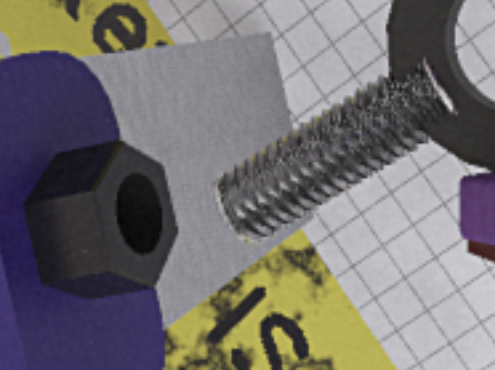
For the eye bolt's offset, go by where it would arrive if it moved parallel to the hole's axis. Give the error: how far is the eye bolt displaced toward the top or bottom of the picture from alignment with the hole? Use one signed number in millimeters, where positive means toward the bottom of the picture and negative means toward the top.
+1.9 mm
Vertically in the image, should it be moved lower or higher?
Higher
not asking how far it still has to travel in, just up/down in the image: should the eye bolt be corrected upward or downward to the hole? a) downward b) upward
b
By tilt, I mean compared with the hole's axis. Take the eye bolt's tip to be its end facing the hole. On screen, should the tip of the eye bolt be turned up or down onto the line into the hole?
up
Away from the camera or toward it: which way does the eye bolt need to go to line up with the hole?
away
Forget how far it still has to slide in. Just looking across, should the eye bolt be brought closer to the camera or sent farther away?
farther away
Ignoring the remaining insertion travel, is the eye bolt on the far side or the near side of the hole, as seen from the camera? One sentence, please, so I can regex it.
It is on the near side.
